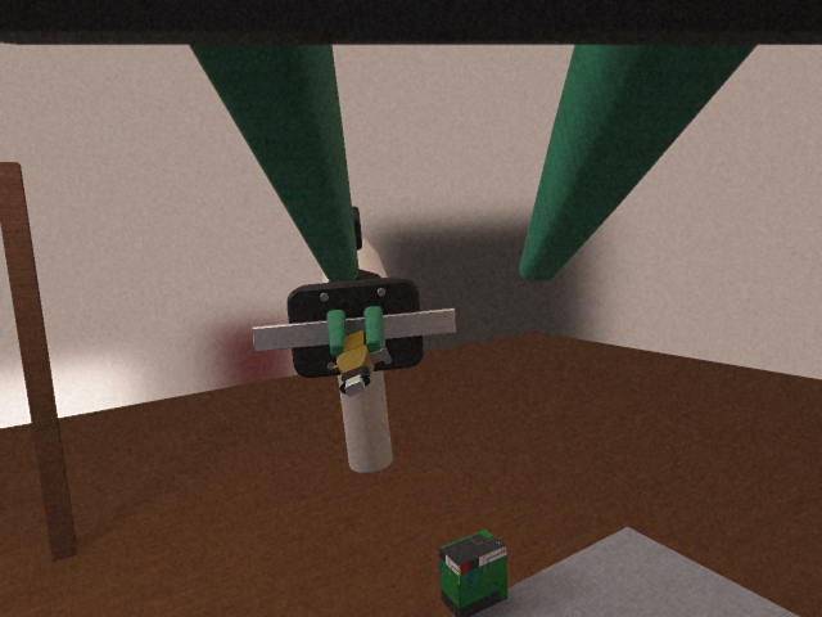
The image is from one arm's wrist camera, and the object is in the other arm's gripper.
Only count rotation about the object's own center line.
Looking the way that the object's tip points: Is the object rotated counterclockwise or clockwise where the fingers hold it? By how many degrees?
Clockwise, 17 degrees
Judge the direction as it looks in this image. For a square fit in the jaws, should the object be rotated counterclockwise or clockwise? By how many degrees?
Clockwise, 17 degrees
